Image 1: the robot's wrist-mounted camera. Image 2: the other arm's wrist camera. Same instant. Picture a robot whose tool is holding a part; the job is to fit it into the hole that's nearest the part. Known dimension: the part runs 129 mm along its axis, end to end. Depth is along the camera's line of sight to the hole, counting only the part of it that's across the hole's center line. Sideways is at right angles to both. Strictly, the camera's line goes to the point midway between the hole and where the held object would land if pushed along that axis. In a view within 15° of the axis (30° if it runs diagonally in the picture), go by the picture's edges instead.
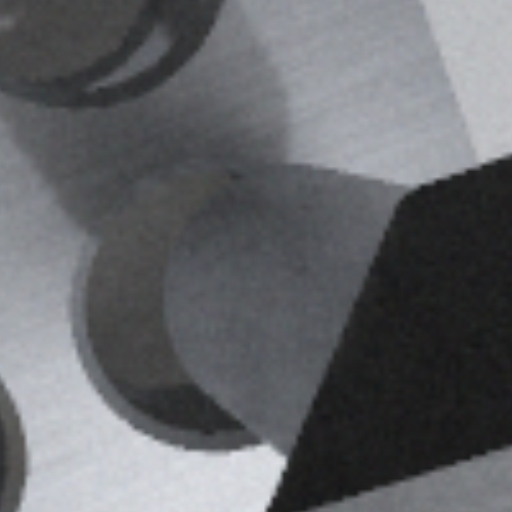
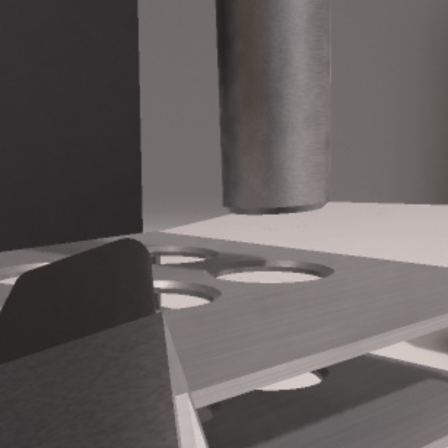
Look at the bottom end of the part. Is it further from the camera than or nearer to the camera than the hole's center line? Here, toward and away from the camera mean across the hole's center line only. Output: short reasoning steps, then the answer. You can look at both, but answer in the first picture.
The first picture: tip at [292, 294], hole at [223, 306]
The second picture: tip at [276, 209], hole at [268, 270]
Let g be the gap along the axis, d the offset away from the first picture's camera, and s the offset downward in the first picture
s ≈ -5.1 mm
In the first picture it looks 6.1 mm out along the axis: 0.29 g + 0.96 d + 0.04 s = 6.1
In the second picture it looks 17.4 mm out along the axis: 0.98 g - 0.01 d - 0.17 s = 17.4
Solving: g = 16.9 mm, d = 1.5 mm
=> further
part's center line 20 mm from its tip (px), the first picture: [340, 317]
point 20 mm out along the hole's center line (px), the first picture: [269, 332]
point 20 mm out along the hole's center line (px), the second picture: [270, 199]
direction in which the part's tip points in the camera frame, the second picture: [0.07, 0.95, 0.31]
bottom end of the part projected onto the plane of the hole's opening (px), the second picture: [274, 267]
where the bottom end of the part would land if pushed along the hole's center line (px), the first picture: [253, 275]
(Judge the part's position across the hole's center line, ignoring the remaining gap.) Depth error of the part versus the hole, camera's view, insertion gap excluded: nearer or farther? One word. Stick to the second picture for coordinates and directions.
farther
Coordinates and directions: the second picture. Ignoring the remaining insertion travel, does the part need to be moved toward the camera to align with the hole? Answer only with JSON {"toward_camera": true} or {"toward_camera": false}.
{"toward_camera": true}
